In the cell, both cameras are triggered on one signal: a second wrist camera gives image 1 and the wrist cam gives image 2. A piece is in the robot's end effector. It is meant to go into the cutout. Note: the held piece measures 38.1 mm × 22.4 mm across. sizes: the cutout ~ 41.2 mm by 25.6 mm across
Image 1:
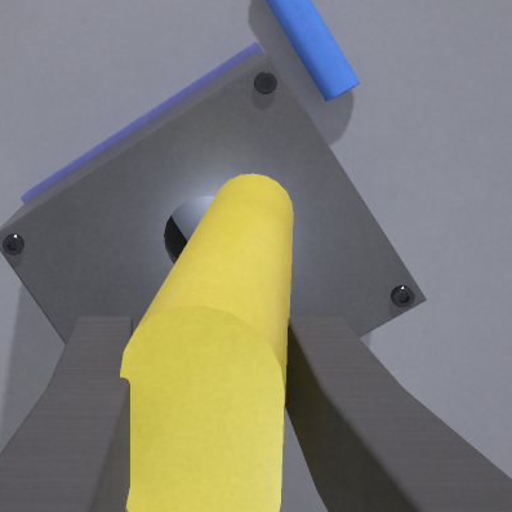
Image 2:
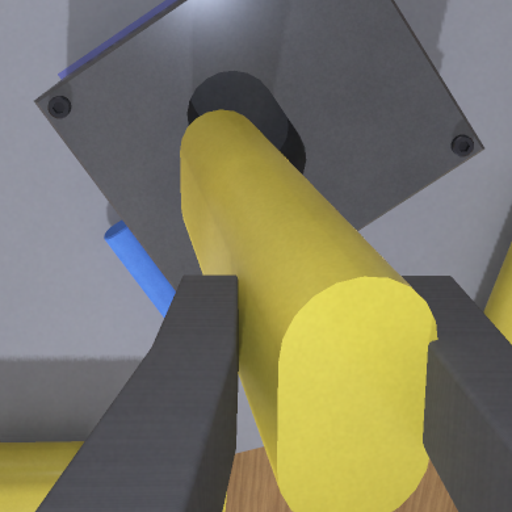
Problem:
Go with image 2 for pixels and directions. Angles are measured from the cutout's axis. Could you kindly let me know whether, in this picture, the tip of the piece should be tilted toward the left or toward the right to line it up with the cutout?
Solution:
The tip should be tilted toward the right.
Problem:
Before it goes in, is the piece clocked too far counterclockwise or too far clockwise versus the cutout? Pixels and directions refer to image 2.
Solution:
clockwise
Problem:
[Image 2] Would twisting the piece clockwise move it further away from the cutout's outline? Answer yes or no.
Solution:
Yes
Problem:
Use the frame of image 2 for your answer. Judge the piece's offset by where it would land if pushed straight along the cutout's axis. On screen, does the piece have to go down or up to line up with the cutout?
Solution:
Up
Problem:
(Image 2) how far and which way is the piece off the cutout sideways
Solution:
8 mm left
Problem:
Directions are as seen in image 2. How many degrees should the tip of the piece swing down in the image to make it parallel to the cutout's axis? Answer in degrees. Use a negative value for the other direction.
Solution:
1
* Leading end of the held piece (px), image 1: (251, 240)
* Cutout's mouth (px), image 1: (221, 259)
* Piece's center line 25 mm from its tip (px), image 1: (244, 266)
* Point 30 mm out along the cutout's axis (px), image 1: (226, 296)
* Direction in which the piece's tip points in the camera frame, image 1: [0.24, -0.14, 0.96]
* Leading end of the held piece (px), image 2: (220, 177)
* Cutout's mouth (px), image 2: (247, 137)
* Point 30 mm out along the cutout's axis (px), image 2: (255, 165)
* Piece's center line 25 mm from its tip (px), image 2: (239, 208)
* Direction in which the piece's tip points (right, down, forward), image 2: [-0.20, -0.20, 0.96]
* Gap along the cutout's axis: 9 mm
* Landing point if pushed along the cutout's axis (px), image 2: (220, 167)
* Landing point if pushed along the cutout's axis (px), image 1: (248, 230)
